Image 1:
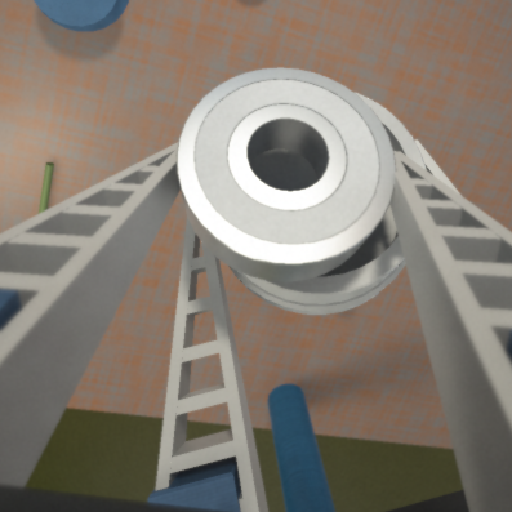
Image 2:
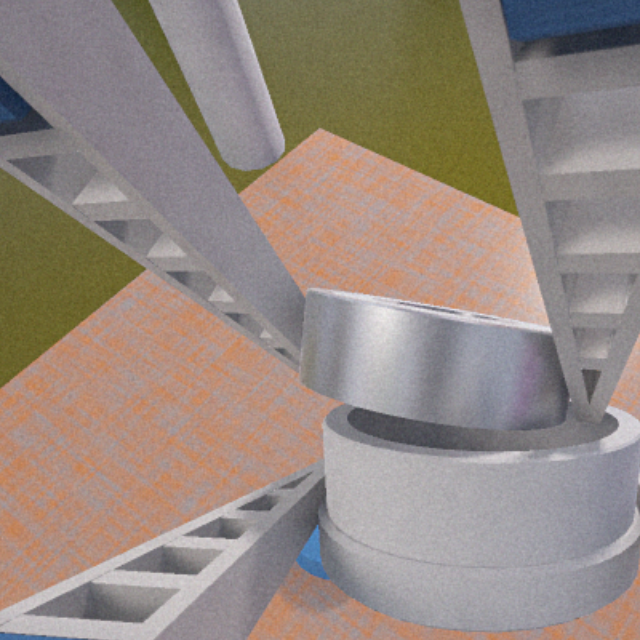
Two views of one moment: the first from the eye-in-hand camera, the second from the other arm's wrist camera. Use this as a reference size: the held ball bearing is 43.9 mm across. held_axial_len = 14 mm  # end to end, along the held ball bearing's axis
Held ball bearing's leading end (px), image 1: (281, 181)
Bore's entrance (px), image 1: (314, 177)
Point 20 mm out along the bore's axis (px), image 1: (317, 139)
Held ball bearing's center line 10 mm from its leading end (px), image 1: (285, 161)
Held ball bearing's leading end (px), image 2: (435, 393)
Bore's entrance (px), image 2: (482, 414)
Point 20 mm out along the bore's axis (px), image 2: (485, 290)
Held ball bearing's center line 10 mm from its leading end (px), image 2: (444, 333)
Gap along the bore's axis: 3.4 mm
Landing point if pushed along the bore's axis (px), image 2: (435, 413)
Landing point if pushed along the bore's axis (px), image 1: (281, 186)

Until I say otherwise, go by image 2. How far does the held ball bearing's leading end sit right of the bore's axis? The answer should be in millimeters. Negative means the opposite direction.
-7.9

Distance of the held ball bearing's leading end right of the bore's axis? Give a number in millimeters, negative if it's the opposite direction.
-7.9

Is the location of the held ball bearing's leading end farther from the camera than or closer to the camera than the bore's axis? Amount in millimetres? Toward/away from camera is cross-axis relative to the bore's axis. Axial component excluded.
Farther, 0.5 mm

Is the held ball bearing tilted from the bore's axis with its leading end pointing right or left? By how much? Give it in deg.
Left, 9 degrees

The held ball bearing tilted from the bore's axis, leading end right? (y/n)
No

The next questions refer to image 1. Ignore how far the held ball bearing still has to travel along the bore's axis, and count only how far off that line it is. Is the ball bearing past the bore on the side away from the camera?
No

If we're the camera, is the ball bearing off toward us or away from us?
toward us

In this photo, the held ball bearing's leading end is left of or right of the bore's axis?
Left

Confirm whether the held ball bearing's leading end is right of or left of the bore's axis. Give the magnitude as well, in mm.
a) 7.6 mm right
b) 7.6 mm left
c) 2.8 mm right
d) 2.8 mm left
b
